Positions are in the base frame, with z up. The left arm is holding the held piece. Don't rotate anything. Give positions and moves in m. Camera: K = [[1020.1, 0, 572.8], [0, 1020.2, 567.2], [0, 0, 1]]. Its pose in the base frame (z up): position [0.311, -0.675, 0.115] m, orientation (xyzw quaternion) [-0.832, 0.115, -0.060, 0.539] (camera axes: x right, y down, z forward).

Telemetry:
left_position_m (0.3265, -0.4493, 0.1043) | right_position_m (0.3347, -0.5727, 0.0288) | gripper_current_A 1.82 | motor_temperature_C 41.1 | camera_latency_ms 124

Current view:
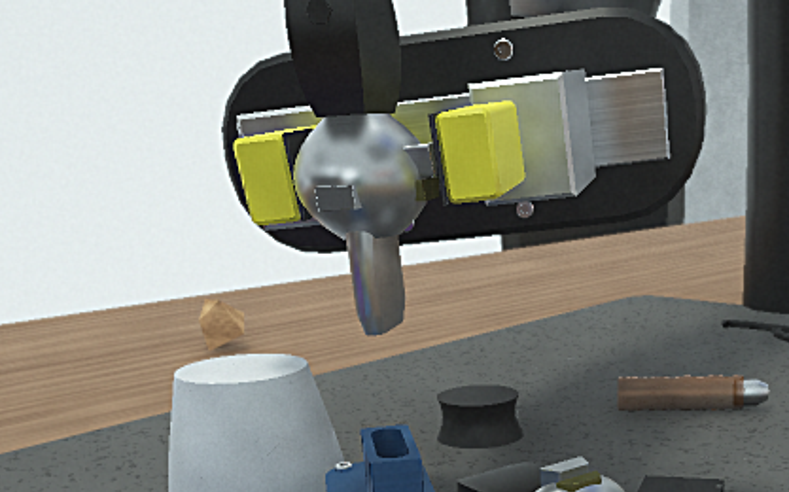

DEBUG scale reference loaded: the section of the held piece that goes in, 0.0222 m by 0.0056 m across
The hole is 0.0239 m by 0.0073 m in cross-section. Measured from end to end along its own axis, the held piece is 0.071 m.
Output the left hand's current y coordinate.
-0.4493
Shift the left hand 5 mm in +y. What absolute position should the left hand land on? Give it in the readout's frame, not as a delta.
(0.3265, -0.4443, 0.1043)
